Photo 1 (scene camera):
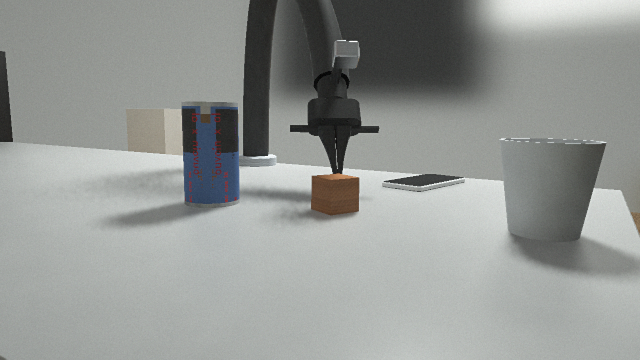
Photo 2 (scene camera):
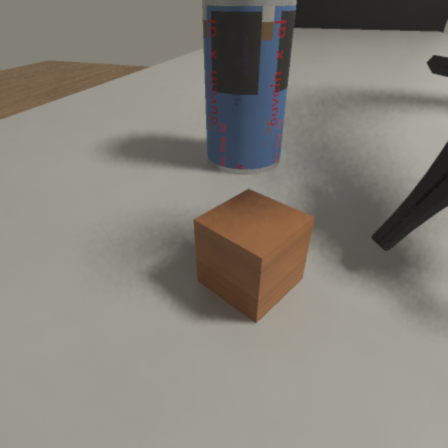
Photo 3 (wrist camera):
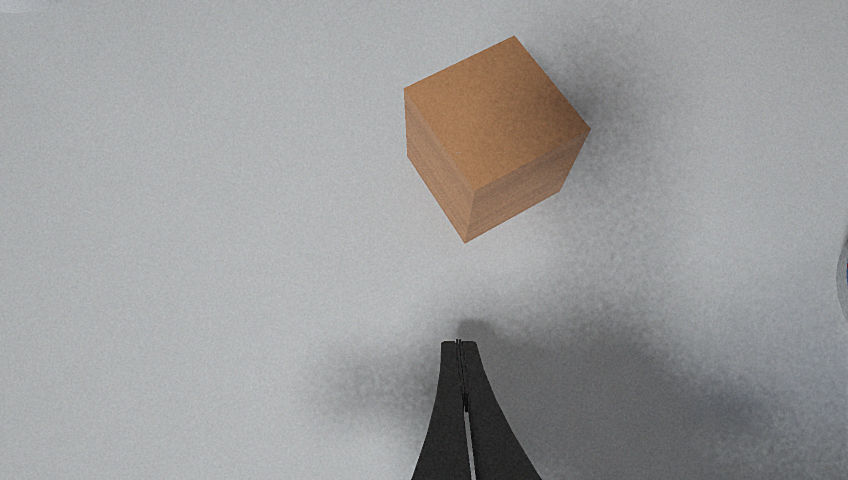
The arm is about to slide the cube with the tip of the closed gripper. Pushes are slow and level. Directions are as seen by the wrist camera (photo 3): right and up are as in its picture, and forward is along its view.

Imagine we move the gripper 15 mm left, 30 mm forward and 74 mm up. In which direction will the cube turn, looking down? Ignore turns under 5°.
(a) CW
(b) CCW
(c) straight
a

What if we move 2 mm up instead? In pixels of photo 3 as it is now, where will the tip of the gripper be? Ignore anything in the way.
(458, 341)
